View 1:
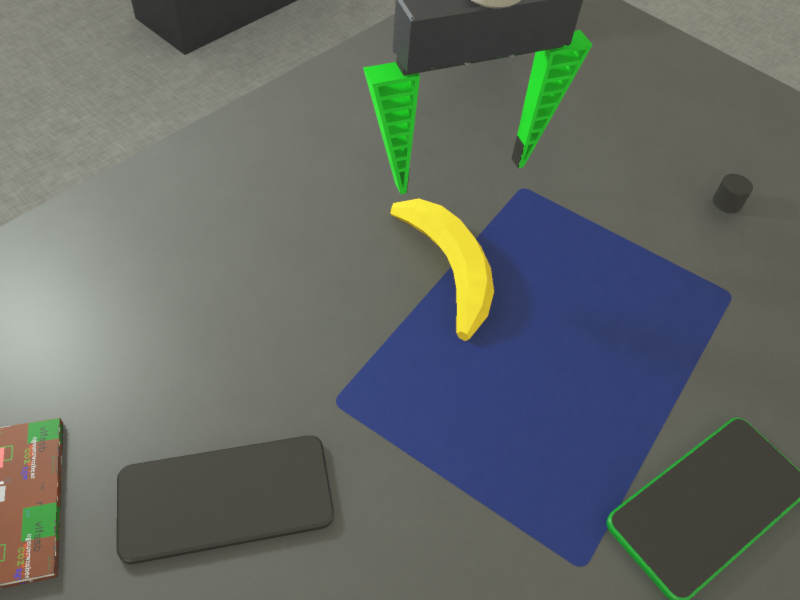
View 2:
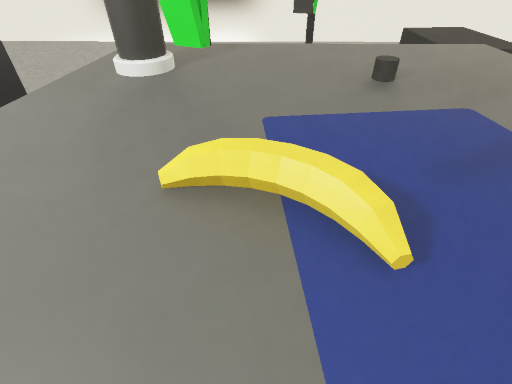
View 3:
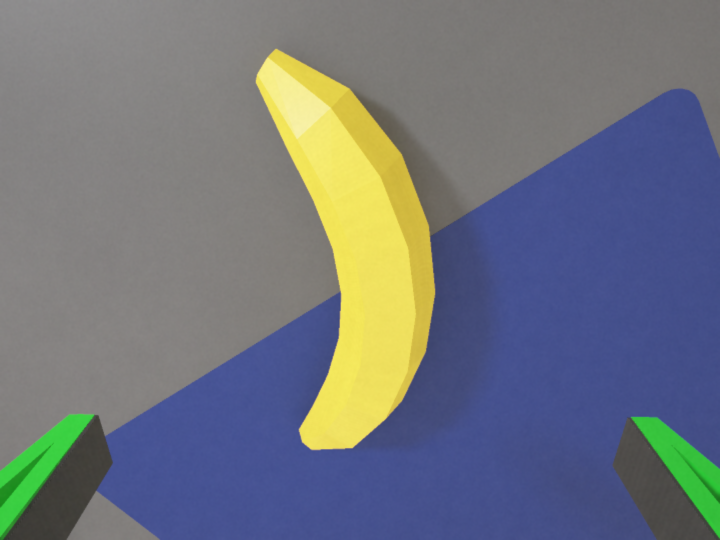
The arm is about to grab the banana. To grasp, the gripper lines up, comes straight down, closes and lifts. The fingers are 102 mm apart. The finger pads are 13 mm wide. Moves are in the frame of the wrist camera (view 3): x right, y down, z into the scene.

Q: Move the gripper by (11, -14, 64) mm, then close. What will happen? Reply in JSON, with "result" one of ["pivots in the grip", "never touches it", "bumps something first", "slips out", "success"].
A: {"result": "never touches it"}

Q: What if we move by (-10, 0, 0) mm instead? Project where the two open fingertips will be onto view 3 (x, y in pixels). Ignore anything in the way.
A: (56, 439) and (568, 441)

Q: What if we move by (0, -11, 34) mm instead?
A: (173, 355) and (550, 357)

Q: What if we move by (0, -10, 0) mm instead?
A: (106, 391) and (619, 393)
